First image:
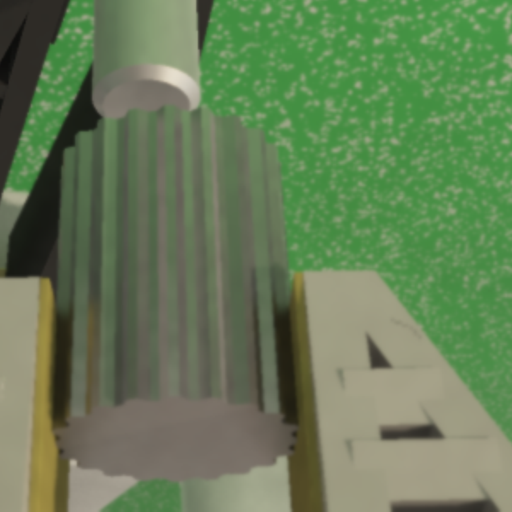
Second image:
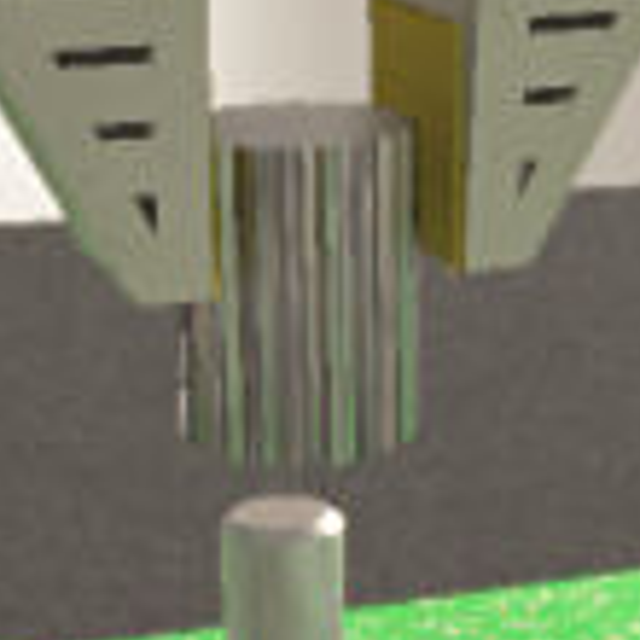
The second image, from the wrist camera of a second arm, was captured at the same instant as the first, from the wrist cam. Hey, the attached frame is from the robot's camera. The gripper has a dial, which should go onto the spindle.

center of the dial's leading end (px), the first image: (170, 166)
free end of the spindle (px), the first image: (146, 106)
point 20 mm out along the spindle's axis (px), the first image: (149, 342)
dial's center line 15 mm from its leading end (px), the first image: (174, 355)
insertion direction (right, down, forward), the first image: [-0.01, -0.80, 0.60]
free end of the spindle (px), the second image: (280, 512)
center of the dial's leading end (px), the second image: (301, 427)
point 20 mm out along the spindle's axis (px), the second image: (270, 227)
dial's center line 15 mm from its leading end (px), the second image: (294, 213)
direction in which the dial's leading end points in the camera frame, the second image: [0.02, 0.93, 0.37]
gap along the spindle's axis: 5.8 mm
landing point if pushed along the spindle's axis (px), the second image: (303, 508)
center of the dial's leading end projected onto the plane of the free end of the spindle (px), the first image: (169, 104)
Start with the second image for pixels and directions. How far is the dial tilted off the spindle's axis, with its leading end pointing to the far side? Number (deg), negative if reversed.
+2
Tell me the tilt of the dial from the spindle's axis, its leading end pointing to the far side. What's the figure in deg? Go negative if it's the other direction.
+2
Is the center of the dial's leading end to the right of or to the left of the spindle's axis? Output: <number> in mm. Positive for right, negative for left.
+1.6
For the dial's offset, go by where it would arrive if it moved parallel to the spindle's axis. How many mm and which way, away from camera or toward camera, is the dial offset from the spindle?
0.7 mm away from the camera.
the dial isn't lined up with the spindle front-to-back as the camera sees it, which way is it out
back, away from the camera
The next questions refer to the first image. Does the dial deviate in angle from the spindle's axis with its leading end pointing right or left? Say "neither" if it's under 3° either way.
neither
